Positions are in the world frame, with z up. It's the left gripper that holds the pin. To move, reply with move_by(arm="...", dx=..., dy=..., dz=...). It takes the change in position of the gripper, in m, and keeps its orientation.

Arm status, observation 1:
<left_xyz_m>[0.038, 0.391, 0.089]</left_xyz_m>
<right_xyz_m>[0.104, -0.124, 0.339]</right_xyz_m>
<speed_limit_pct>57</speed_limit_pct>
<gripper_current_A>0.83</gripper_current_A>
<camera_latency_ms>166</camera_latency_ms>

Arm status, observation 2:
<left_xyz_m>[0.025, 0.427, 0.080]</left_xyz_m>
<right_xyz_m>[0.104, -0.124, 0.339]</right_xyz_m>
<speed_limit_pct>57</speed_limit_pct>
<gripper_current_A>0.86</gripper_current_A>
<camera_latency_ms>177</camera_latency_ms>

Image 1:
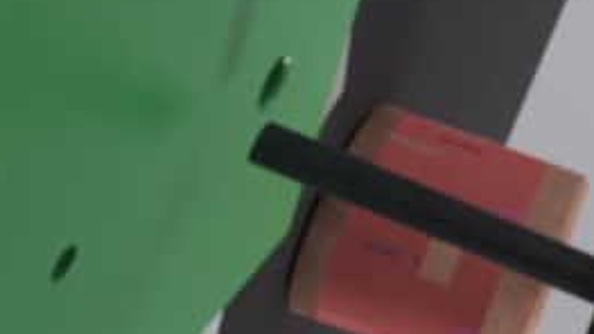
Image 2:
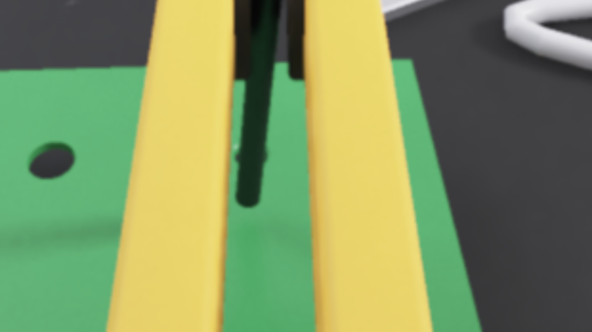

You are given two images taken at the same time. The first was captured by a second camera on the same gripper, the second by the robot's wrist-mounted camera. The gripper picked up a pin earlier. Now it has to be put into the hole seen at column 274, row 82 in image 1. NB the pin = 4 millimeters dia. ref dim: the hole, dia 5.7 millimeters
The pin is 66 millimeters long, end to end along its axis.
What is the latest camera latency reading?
177 ms
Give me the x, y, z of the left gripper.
[0.025, 0.427, 0.080]
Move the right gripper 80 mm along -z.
move_by(arm="right", dx=0.000, dy=0.000, dz=-0.080)
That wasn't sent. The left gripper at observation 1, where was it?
[0.038, 0.391, 0.089]
